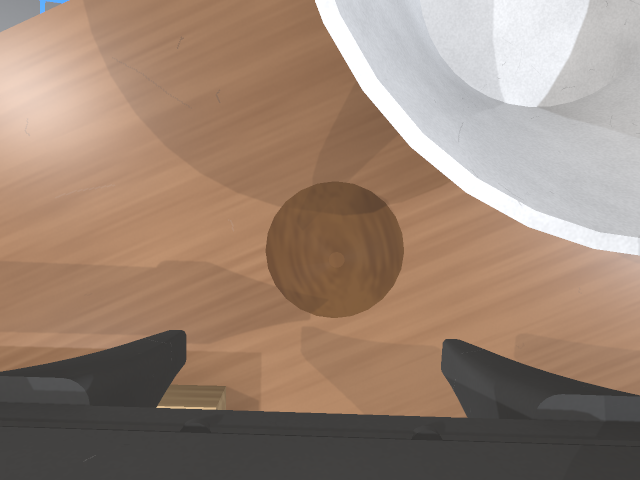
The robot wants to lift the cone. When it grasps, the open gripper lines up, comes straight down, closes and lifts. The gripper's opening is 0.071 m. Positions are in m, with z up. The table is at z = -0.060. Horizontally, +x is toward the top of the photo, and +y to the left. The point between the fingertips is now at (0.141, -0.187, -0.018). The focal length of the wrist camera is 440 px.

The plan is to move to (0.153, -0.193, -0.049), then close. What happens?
It slips out of the fingers as they lift.
